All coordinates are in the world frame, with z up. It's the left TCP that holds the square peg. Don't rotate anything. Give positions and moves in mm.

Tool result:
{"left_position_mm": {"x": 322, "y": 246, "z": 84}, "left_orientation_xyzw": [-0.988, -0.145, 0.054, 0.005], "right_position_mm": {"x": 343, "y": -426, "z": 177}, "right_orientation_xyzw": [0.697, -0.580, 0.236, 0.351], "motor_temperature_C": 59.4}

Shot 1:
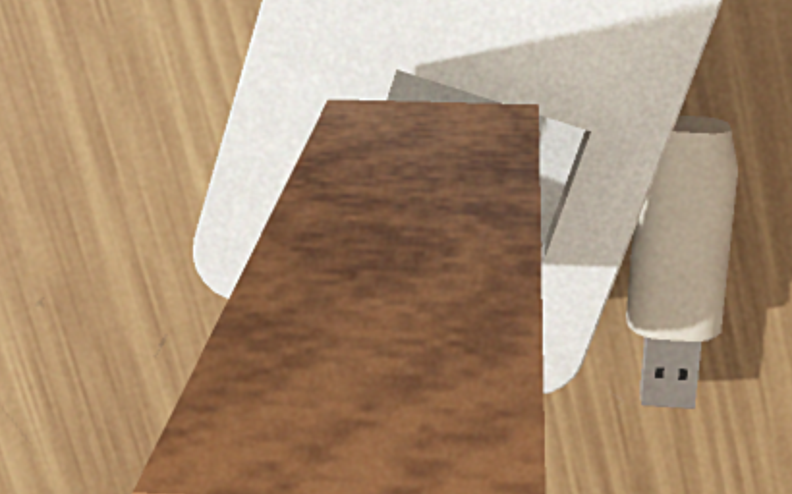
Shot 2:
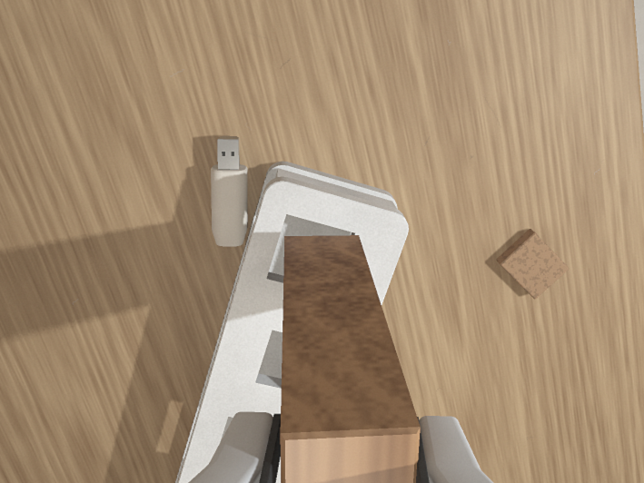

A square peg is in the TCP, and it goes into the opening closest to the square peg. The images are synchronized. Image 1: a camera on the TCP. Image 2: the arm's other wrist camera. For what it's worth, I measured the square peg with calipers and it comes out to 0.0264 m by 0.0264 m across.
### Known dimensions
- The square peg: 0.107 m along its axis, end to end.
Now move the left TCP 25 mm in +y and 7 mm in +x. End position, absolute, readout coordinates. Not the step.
{"x": 329, "y": 271, "z": 84}
